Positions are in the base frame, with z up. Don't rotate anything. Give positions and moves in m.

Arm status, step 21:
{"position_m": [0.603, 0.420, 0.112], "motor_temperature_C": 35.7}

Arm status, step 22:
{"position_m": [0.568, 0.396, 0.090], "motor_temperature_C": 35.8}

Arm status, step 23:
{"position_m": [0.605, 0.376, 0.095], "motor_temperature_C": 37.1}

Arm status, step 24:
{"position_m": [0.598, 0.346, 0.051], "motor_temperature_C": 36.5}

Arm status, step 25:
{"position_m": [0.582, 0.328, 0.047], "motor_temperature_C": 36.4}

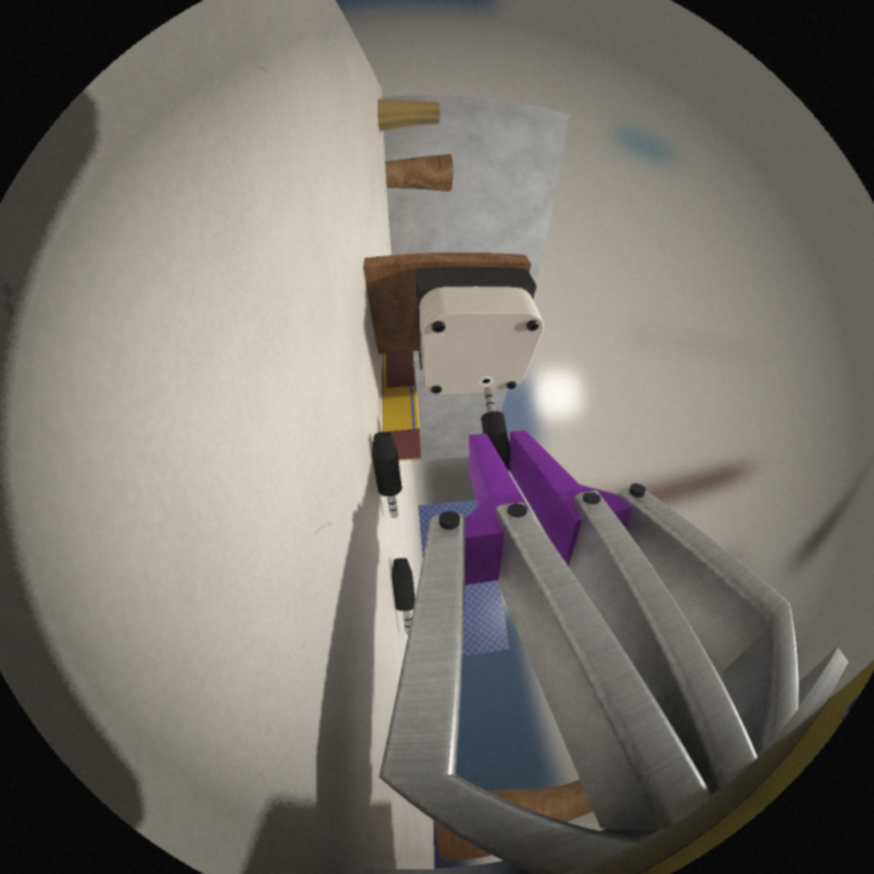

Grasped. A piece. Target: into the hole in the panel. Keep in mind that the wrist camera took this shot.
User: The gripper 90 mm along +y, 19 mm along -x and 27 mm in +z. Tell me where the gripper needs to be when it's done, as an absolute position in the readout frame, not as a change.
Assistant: [0.563, 0.418, 0.074]
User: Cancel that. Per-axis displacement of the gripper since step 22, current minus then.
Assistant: [0.014, -0.068, -0.043]
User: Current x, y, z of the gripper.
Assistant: [0.582, 0.328, 0.047]
